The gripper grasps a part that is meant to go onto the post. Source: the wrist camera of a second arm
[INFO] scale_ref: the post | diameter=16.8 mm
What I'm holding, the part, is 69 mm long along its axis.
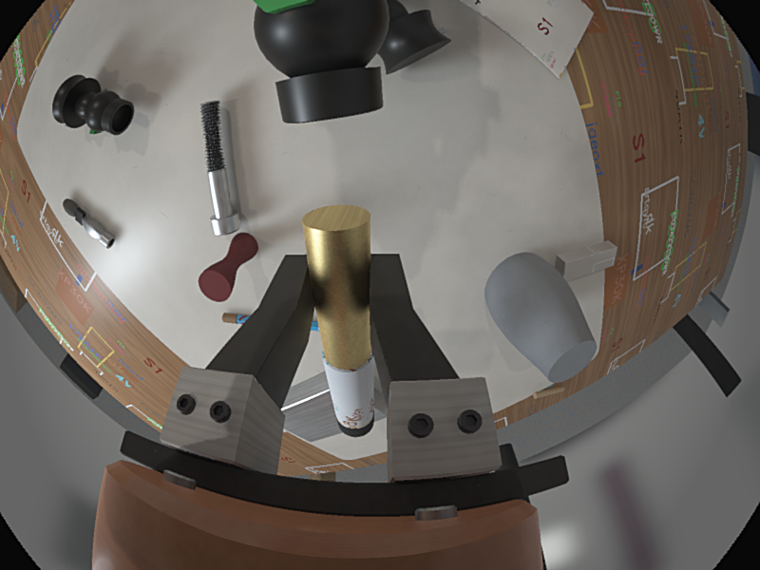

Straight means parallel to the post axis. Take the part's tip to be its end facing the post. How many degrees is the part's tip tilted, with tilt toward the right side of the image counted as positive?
6°
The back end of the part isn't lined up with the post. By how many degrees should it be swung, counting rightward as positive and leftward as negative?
+6°
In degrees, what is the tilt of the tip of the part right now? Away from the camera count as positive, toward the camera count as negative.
+8°
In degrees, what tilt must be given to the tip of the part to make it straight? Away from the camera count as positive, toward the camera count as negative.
-8°
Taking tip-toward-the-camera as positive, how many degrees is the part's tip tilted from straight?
-8 degrees
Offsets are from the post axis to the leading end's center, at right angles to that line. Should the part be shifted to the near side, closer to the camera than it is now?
Yes
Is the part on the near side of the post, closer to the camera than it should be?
No
